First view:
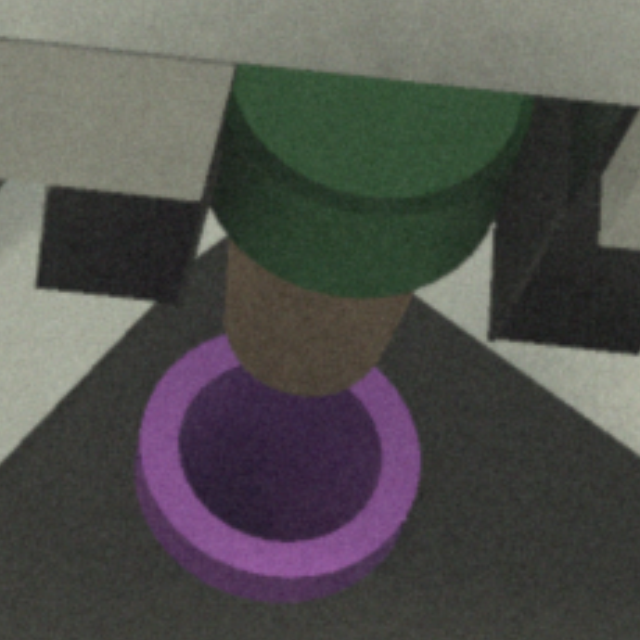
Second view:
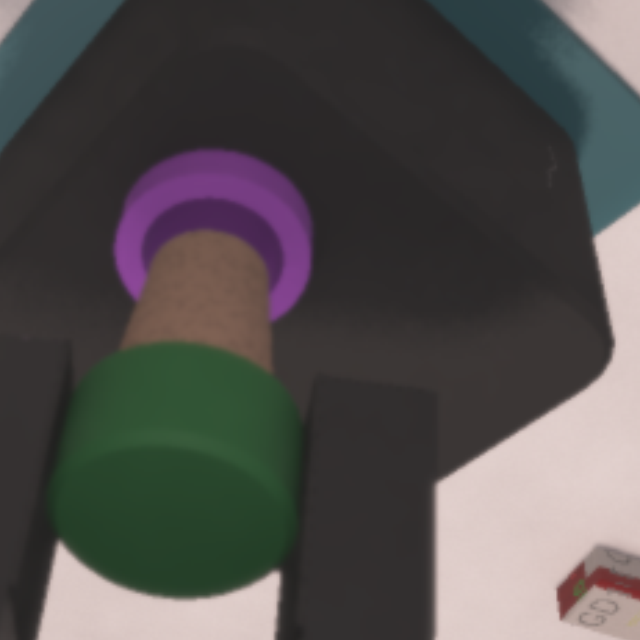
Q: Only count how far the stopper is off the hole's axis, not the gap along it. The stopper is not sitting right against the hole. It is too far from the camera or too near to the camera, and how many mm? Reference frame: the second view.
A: Too near to the camera, by 6 mm.
